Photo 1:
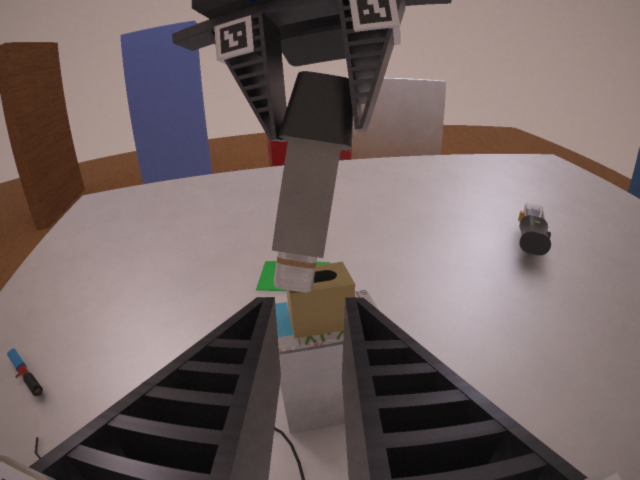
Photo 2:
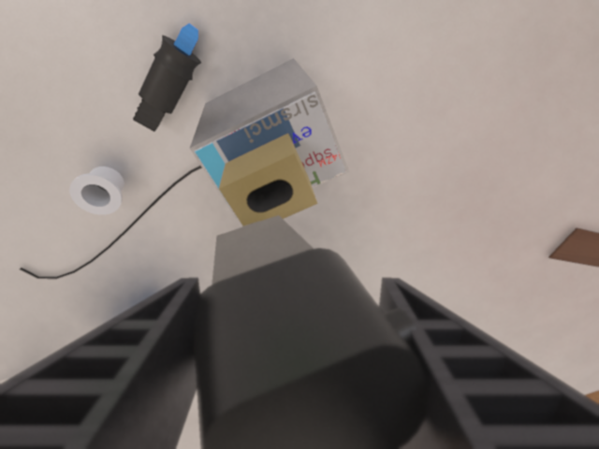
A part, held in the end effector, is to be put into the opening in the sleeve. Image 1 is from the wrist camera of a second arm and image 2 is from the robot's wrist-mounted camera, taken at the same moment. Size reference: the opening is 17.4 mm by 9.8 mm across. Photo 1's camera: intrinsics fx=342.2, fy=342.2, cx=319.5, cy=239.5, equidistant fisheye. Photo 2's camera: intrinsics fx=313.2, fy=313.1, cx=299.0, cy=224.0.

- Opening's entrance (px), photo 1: (318, 276)
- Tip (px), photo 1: (292, 287)
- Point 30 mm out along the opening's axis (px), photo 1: (314, 214)
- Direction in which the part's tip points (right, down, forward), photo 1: [-0.16, 0.98, 0.13]
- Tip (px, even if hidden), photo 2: (251, 235)
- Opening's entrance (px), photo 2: (269, 196)
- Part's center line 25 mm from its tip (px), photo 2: (258, 254)
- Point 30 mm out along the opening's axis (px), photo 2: (273, 244)
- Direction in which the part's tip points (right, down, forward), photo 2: [-0.23, -0.19, 0.95]
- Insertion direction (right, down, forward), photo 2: [-0.11, -0.51, 0.85]
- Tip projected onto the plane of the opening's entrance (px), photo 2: (251, 231)
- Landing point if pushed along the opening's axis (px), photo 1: (293, 292)
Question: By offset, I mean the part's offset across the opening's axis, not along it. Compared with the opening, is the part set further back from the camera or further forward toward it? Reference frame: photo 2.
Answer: Further back
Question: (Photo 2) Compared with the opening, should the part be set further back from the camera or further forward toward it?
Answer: Further forward
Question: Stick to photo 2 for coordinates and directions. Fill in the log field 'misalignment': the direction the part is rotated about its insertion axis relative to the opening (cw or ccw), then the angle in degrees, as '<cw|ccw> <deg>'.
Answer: cw 11
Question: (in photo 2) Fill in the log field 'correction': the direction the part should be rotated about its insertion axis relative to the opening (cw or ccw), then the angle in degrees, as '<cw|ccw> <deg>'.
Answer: ccw 11
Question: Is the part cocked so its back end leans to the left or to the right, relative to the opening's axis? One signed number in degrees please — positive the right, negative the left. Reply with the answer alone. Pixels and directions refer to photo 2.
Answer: 6
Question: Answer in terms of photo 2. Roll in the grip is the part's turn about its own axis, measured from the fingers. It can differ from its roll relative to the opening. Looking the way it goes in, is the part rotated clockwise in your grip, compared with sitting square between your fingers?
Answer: No
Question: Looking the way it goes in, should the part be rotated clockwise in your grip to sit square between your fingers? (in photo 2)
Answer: Yes
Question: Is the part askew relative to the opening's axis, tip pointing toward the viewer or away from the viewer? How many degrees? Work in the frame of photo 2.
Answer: 20° away
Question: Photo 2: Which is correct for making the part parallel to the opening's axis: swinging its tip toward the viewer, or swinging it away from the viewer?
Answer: Toward
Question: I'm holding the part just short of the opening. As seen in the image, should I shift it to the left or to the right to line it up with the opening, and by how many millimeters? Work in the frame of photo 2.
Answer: To the right, 6.9 mm
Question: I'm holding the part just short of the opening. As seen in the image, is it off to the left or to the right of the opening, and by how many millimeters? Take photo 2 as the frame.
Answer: To the left, 6.9 mm
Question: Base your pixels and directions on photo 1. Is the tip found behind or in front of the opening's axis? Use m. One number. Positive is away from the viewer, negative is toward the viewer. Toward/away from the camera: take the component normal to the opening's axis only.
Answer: -0.0116
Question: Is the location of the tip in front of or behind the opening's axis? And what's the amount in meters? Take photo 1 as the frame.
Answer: 0.0116 m in front
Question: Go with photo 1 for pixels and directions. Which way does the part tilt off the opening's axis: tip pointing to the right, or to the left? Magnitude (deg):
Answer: 13° left
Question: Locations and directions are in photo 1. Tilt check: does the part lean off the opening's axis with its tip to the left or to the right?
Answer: Left
